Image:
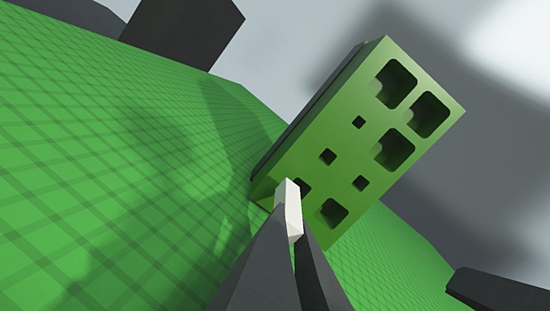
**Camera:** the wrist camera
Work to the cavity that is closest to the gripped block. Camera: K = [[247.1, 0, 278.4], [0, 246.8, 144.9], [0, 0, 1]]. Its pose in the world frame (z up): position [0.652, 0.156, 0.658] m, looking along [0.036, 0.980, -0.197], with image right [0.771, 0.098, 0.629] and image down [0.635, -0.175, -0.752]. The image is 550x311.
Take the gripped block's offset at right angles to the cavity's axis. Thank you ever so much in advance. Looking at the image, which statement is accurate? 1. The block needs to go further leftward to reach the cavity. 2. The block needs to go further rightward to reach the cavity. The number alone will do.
2
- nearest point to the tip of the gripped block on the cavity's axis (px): (299, 197)

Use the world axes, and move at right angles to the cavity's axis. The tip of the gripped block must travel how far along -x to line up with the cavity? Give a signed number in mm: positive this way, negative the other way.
-14

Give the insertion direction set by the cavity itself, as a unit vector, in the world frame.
[-0.12, 0.99, 0.00]
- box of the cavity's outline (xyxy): [284, 176, 312, 202]

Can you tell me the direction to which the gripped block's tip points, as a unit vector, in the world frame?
[-0.13, 0.99, 0.06]
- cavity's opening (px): (298, 189)

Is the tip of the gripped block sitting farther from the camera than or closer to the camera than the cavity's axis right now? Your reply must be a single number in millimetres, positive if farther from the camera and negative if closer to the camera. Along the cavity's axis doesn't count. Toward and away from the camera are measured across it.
-10

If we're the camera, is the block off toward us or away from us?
toward us
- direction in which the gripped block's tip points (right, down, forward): [0.04, -0.30, 0.95]
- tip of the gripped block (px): (287, 188)
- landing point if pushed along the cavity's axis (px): (286, 181)
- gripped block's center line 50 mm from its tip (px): (287, 223)
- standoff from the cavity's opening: 16 mm
